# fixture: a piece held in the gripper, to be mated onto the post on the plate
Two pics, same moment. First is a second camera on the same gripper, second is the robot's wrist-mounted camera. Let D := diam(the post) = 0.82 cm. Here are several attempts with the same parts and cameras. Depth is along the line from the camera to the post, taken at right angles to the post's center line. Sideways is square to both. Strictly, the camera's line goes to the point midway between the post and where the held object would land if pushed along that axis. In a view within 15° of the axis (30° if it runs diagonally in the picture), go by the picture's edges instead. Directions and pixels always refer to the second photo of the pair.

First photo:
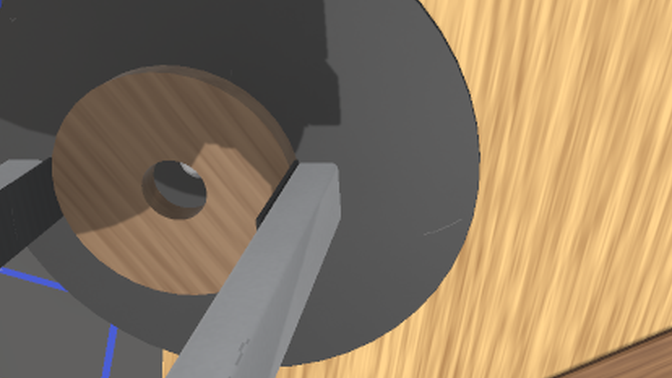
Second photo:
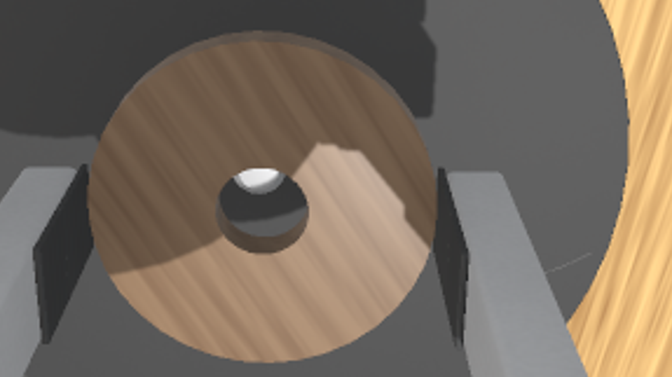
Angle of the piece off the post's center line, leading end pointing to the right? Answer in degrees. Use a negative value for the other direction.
0
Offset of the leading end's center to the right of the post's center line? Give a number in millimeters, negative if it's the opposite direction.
1
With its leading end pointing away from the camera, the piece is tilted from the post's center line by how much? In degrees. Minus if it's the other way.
0
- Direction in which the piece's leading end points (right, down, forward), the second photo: [0.02, -0.39, 0.92]
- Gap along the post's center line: 10 mm

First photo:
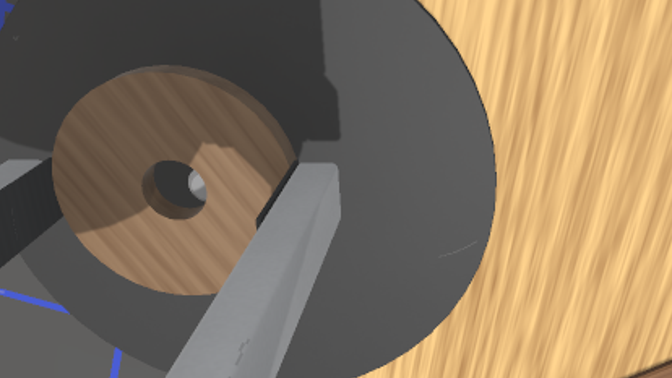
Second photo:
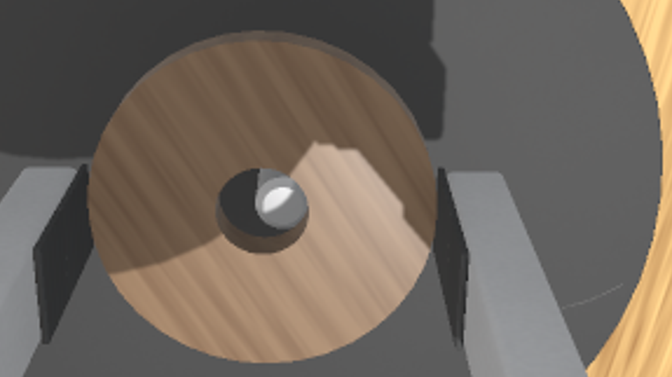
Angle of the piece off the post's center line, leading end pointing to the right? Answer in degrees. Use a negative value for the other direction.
0
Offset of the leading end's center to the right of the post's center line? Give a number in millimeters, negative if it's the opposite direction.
-3
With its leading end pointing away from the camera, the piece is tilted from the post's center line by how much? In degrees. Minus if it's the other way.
0
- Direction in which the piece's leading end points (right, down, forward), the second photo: [0.02, -0.38, 0.93]
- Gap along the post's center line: 4 mm

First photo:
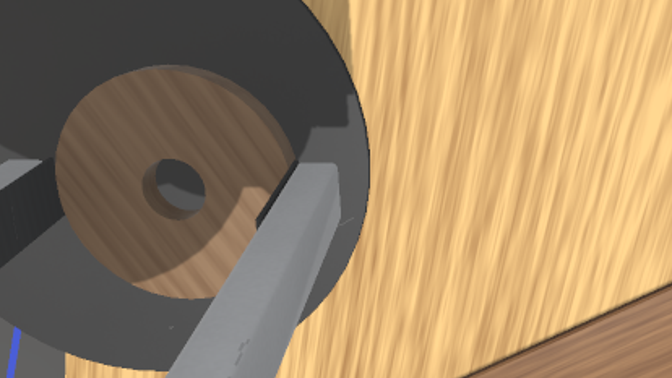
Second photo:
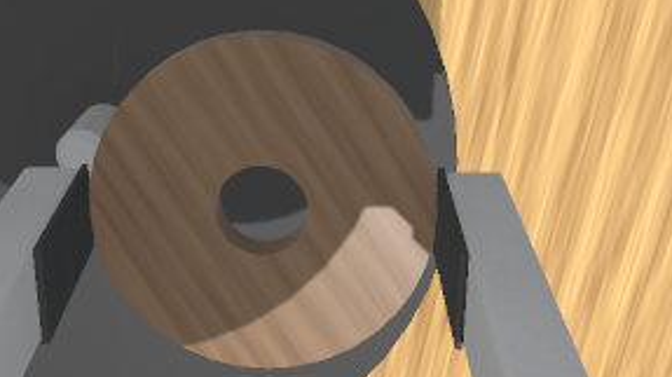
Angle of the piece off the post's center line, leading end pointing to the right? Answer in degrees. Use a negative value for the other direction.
2
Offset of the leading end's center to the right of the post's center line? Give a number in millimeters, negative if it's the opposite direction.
27
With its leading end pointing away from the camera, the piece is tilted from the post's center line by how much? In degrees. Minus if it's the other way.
-1
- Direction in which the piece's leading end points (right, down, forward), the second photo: [0.06, -0.31, 0.95]
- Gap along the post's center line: 16 mm

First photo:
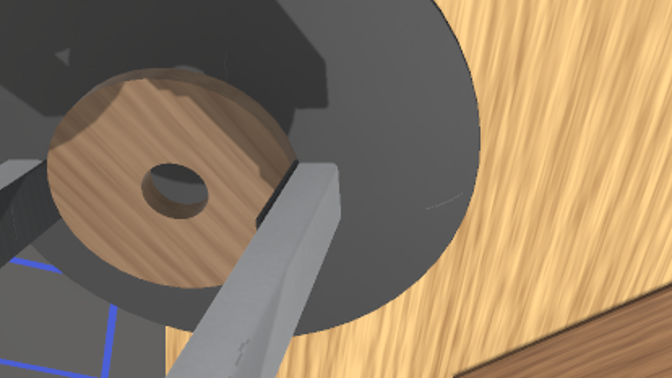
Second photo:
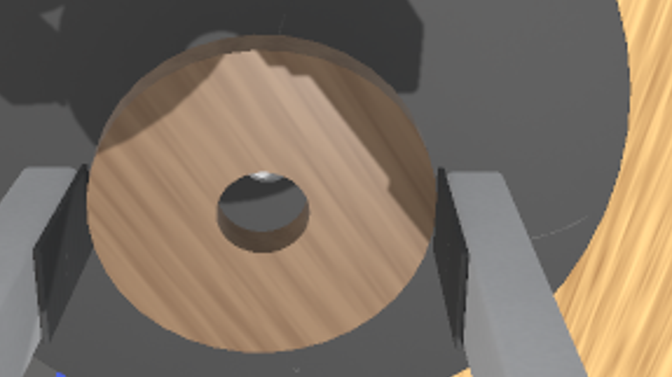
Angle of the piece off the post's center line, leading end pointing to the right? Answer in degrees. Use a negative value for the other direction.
0
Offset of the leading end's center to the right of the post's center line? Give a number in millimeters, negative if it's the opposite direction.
-1
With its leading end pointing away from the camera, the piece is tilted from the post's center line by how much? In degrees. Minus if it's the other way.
0
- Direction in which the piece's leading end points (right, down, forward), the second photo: [-0.05, -0.50, 0.87]
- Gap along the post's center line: 9 mm

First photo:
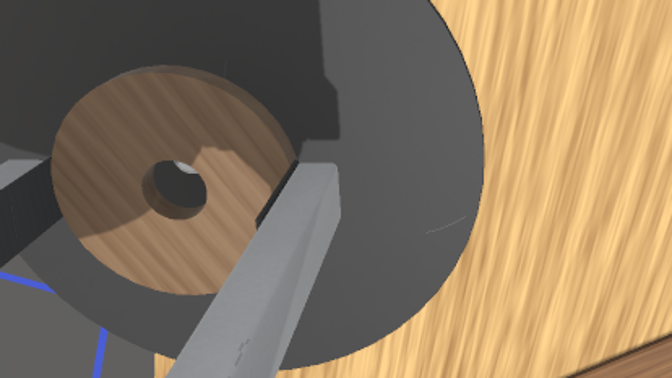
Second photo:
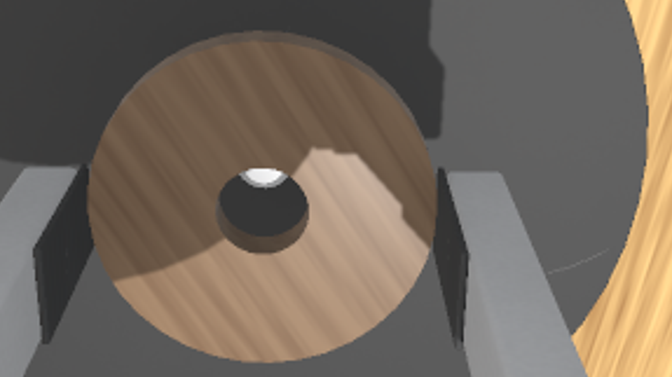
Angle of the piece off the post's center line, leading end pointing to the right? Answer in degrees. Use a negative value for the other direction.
0
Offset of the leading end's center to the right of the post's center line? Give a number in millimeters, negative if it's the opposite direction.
1
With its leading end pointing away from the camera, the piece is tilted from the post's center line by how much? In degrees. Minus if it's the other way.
0
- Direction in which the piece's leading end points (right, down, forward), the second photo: [0.01, -0.39, 0.92]
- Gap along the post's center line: 4 mm
